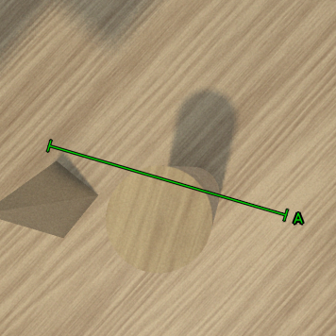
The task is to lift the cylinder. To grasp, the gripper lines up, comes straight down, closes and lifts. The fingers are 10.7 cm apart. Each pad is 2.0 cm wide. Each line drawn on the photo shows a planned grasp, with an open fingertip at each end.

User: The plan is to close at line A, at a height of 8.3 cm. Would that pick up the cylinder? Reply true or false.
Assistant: true
